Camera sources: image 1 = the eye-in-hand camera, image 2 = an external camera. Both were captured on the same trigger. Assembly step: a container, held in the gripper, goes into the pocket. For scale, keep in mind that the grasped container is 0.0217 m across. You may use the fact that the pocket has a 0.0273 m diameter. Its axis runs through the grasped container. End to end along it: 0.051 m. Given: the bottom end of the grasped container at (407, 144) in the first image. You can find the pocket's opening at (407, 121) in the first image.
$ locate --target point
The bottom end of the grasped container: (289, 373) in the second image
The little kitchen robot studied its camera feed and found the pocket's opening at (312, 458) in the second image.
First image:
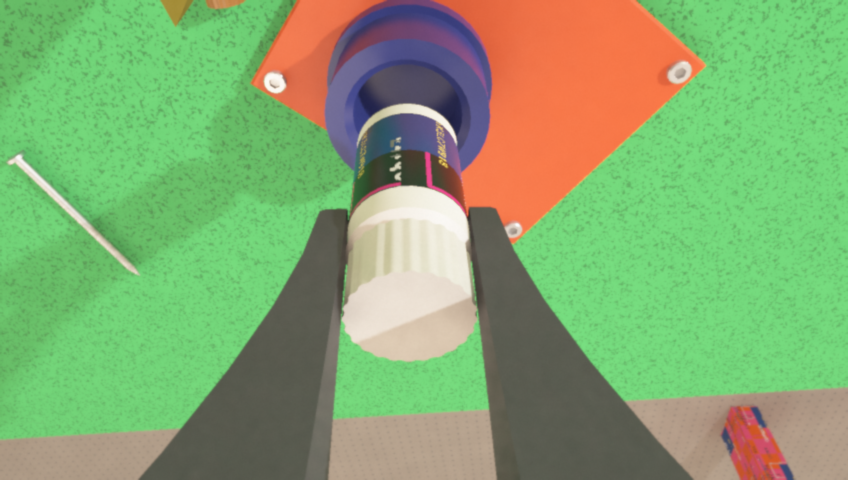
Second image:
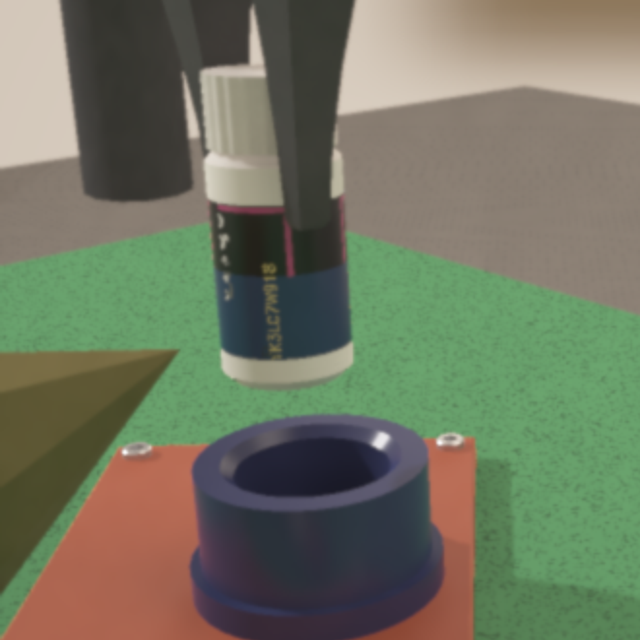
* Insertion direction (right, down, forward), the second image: [-0.01, 0.94, 0.34]
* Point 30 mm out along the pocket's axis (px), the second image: (300, 296)
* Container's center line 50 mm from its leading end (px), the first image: (409, 314)
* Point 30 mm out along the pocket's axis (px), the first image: (402, 189)
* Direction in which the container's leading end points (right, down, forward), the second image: [0.00, 0.95, 0.30]
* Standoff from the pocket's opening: 16.5 mm
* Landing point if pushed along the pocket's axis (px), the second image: (296, 461)
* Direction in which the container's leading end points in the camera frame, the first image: [-0.03, -0.65, 0.76]
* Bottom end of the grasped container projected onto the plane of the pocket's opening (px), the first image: (409, 110)
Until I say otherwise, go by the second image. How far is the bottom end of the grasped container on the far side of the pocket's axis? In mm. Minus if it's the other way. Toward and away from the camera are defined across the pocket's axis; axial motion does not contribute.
-0.8
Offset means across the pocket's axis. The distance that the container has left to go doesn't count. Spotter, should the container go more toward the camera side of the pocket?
No
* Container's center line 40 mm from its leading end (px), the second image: (272, 139)
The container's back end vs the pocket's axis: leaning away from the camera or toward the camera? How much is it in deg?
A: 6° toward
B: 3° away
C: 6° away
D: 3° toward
B
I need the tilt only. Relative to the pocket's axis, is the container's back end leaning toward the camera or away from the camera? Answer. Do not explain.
Away
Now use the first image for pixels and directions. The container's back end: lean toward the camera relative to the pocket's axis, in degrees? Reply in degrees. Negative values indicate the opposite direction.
-1
